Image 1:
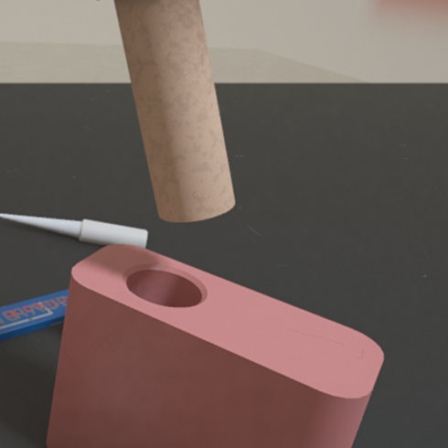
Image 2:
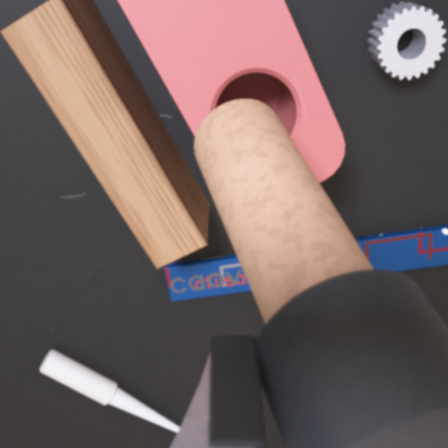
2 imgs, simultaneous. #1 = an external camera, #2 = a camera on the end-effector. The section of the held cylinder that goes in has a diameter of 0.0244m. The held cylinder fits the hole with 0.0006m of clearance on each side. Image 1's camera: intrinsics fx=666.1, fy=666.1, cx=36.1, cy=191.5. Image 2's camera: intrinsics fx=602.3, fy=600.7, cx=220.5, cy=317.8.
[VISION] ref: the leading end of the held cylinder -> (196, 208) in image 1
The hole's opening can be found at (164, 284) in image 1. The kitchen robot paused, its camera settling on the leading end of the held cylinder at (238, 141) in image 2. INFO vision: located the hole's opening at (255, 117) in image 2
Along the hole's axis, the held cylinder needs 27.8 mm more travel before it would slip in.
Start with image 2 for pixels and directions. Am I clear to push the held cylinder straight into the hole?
Not yet. Tilt the held cylinder's tail end 15° left and 15° toward the top of the picture, pivoting on its tip. Move the held cylinder 6.2 mm right. Then slide it straight in.
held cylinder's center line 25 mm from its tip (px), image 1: (181, 133)
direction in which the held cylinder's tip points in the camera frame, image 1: [0.24, 0.94, 0.25]
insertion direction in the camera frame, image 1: [-0.11, 0.92, 0.37]
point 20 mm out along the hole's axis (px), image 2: (259, 134)
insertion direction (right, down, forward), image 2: [0.00, -0.54, 0.84]
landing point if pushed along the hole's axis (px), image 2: (236, 115)
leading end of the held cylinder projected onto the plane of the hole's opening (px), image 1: (179, 282)
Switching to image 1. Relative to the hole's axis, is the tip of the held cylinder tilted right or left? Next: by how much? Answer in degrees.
21° right
